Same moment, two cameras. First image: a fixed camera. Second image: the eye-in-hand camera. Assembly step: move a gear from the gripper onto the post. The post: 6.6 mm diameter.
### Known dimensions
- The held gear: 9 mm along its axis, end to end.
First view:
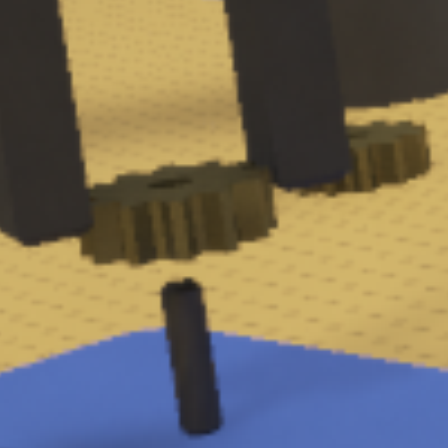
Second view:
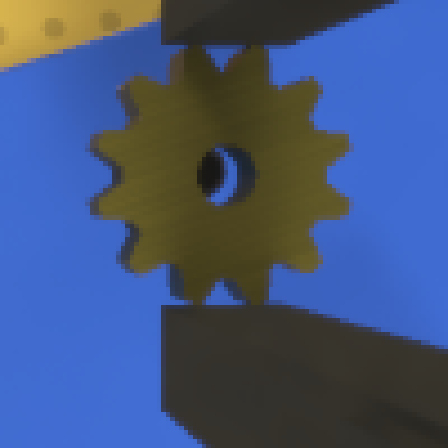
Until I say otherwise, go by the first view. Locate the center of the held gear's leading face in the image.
(179, 241)

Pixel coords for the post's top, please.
(180, 282)

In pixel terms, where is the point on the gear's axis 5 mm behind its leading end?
(174, 209)

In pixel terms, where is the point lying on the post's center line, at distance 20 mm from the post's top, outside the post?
(160, 153)

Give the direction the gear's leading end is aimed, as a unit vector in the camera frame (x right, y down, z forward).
[0.15, 0.99, 0.06]

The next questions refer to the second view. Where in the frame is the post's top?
(203, 170)

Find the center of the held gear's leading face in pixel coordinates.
(209, 176)

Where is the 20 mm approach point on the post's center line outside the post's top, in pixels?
(242, 167)

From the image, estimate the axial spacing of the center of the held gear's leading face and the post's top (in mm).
6.3 mm

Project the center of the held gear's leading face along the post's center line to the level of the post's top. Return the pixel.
(198, 177)

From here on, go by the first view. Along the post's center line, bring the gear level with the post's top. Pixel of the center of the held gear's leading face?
(186, 282)
